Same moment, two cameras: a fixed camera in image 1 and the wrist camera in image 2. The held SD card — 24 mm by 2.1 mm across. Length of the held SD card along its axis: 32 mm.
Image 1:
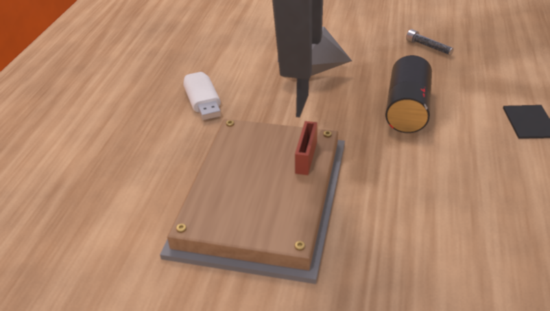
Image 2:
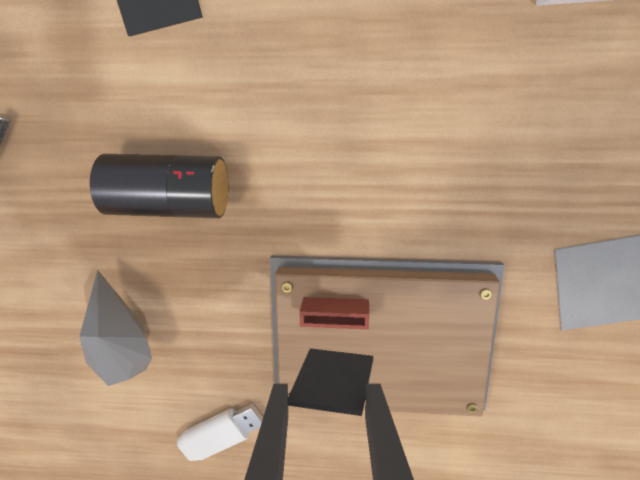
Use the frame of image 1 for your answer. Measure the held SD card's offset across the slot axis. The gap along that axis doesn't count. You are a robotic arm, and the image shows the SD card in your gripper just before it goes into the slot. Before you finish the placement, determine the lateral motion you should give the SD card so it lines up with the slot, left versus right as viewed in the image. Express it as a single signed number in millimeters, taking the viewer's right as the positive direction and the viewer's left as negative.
+2 mm
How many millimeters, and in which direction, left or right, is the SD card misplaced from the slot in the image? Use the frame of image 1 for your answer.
2 mm, left
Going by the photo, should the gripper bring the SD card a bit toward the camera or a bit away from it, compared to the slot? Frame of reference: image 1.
A bit away from the camera, 4 mm.
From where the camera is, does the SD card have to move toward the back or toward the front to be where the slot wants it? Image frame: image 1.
back
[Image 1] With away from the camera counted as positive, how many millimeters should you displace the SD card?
4 mm
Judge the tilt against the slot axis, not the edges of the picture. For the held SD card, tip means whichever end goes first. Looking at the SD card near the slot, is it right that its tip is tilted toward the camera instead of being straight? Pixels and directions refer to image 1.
Yes
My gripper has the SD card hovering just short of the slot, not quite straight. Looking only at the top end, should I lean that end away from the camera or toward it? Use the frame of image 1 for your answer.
Toward the camera.
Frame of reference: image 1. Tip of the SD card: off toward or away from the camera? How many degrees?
Toward, 7°
